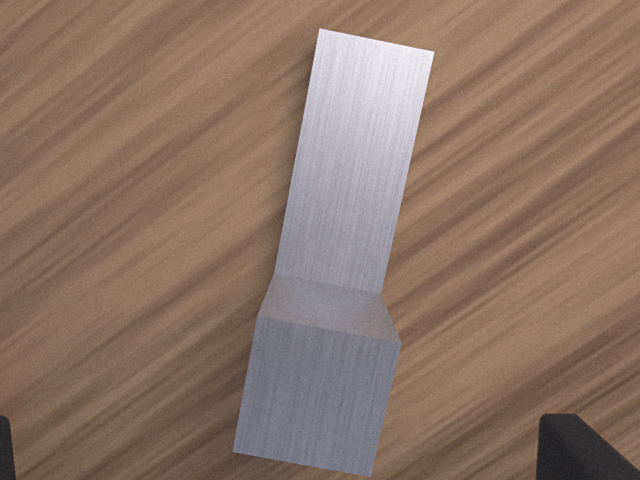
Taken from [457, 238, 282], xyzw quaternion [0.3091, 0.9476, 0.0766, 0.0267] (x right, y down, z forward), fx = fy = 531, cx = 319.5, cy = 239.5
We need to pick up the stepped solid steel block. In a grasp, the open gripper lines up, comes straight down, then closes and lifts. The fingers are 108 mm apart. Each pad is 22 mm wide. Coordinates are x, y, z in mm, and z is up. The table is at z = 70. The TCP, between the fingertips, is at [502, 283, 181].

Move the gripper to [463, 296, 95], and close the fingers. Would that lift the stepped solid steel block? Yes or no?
Yes
